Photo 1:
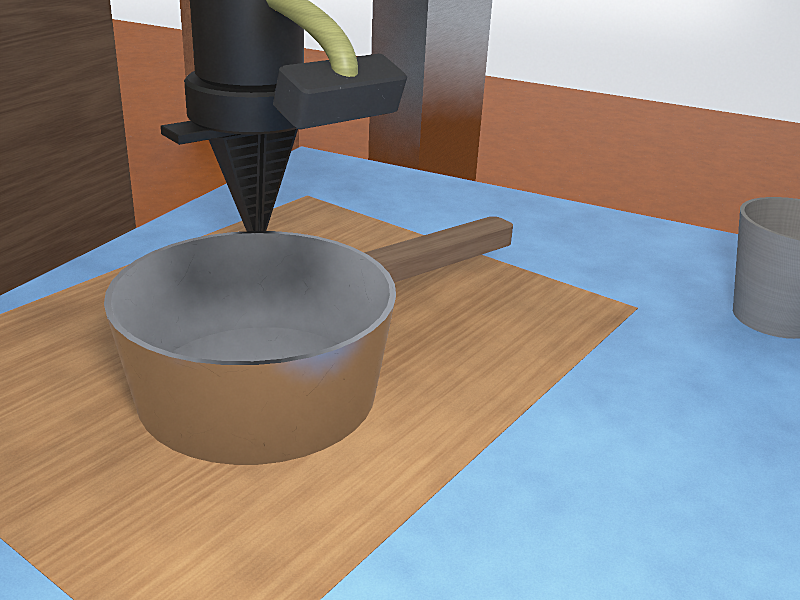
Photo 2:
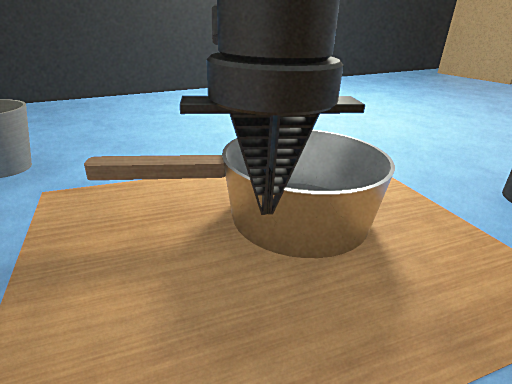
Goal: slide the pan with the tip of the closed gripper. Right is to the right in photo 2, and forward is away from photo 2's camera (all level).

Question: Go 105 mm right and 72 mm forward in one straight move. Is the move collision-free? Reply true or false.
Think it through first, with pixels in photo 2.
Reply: Path of the gripper's tip: [266, 212] to [377, 174]
Height above the table: 57 mm to 57 mm
After 15 mm, a finger hits the pan at [292, 190].
Answer: false
